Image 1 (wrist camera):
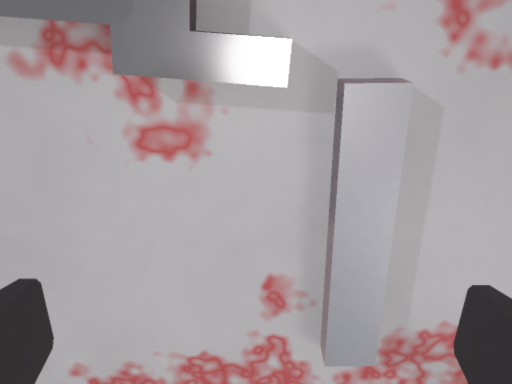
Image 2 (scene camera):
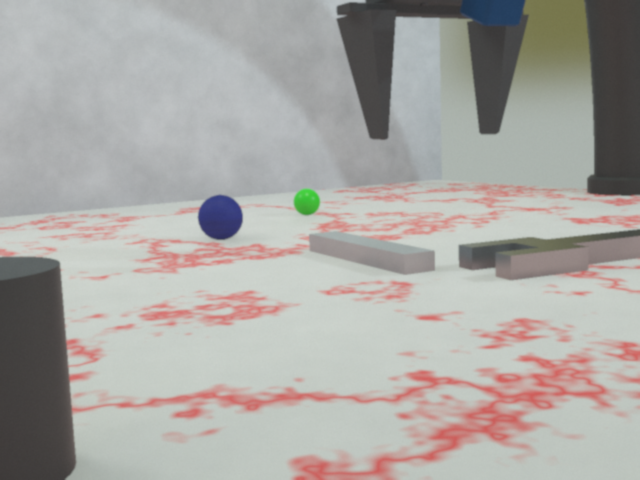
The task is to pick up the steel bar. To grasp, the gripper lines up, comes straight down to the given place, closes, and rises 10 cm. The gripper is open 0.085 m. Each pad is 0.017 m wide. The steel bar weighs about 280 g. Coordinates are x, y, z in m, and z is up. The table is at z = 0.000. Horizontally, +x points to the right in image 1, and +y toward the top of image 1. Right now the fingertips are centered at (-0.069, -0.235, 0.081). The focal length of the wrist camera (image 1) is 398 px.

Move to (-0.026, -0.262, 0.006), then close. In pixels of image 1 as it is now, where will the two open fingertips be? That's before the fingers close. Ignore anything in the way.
(257, 243) and (466, 246)

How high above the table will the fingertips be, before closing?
0.006 m

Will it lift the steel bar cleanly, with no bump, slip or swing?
Yes.

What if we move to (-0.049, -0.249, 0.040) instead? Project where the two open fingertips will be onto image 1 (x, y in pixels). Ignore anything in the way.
(186, 259) and (455, 263)

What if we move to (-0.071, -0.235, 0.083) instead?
(37, 316) and (457, 322)
